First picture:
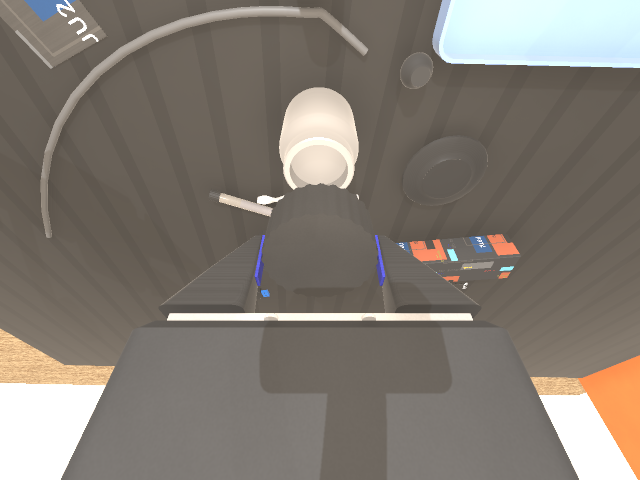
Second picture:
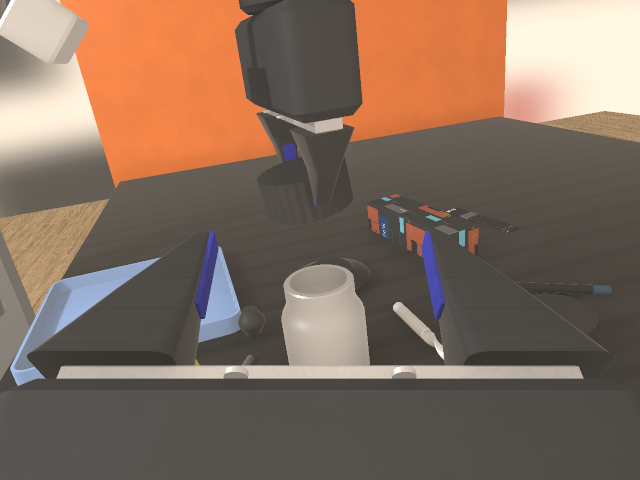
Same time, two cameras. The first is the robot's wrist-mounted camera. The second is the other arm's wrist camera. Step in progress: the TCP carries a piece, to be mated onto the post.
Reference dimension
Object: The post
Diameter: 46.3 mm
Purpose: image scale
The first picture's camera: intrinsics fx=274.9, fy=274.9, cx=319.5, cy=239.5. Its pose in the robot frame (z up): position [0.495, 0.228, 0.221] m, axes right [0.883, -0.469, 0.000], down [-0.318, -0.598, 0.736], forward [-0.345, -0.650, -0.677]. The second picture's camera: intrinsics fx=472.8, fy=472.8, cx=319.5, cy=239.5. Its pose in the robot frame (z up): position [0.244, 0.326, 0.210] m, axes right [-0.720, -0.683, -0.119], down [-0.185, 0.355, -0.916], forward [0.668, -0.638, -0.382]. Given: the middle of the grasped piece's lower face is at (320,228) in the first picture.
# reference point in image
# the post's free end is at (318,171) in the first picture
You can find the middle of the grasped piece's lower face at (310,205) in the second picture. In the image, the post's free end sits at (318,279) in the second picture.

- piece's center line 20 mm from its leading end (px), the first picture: (319,254)
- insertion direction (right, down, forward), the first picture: [0.00, -0.74, 0.68]
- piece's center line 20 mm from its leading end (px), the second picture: (302,175)
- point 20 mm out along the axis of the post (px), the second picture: (314,251)
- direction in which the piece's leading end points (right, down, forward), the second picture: [0.23, 0.88, 0.41]
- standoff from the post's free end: 50.5 mm
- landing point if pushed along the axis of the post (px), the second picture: (320,278)
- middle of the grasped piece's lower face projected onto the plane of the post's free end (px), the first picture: (320,174)
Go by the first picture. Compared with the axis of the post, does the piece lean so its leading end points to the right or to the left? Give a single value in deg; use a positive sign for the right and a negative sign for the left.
0
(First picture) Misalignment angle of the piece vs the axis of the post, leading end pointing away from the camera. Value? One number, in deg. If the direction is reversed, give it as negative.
+7
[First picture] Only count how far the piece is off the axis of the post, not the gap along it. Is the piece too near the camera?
No
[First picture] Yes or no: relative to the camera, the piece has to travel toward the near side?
Yes
